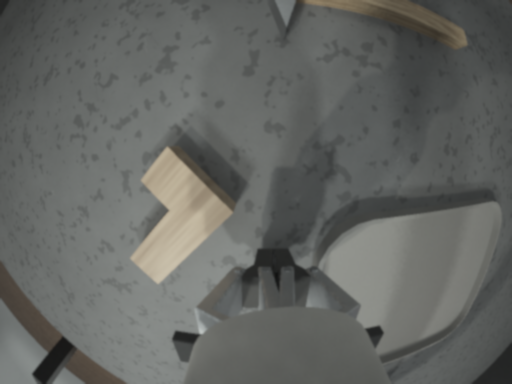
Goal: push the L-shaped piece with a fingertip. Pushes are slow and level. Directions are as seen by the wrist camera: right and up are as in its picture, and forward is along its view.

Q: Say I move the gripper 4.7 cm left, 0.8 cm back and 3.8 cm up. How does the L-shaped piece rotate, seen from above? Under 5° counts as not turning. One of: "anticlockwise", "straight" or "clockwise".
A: anticlockwise

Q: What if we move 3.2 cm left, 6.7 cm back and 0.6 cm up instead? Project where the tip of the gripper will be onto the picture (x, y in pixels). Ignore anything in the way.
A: [204, 299]
